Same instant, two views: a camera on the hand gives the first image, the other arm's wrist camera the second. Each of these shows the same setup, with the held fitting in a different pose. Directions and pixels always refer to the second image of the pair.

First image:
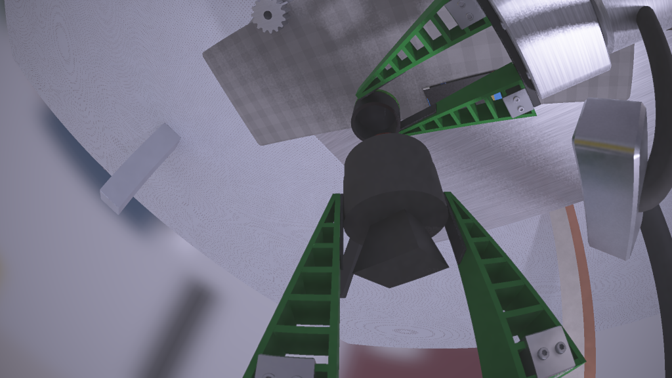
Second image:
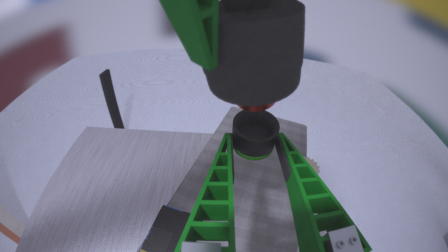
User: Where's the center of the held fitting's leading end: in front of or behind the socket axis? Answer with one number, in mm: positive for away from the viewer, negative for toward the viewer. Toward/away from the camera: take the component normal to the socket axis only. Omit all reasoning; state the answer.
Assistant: -6.7
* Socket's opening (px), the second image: [256, 123]
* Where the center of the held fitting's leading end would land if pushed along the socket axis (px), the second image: [250, 129]

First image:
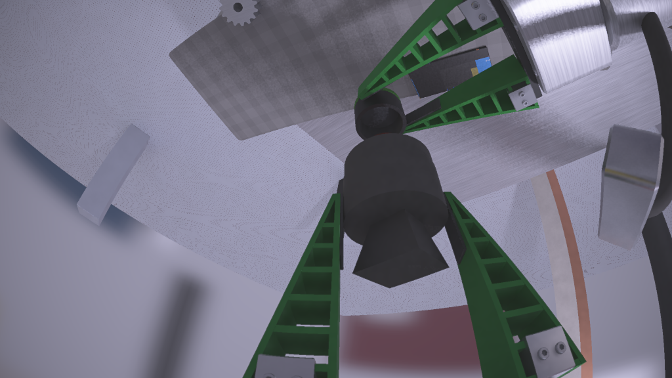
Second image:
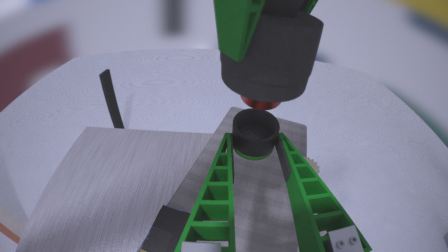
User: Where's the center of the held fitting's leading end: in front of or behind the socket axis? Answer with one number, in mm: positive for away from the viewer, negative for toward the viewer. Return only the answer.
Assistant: 0.0
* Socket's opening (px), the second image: [256, 123]
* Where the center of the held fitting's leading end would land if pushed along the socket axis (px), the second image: [256, 123]
